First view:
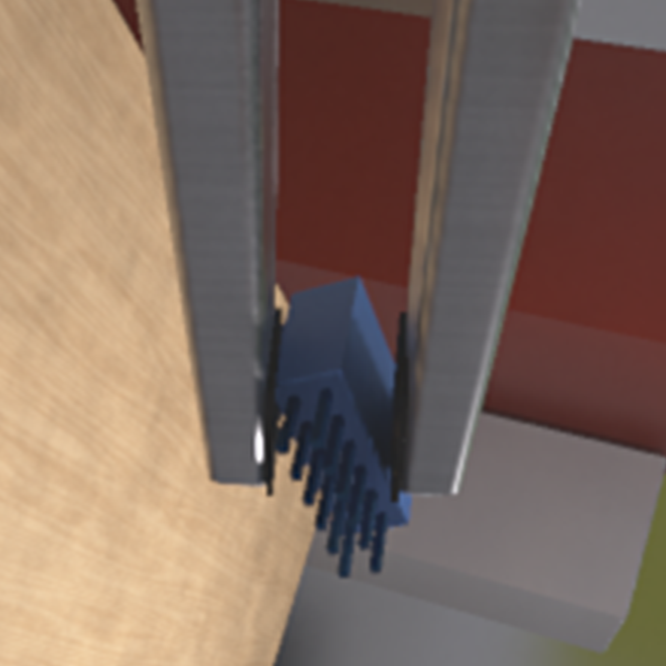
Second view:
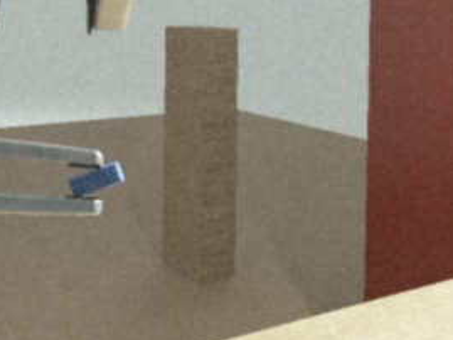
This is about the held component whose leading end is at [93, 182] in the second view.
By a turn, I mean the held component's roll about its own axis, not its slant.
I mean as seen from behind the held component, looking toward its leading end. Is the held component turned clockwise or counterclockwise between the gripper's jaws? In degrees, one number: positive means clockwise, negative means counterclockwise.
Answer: 22
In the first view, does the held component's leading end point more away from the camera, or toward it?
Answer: Toward
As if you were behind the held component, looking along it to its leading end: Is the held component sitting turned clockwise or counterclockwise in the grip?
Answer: Clockwise
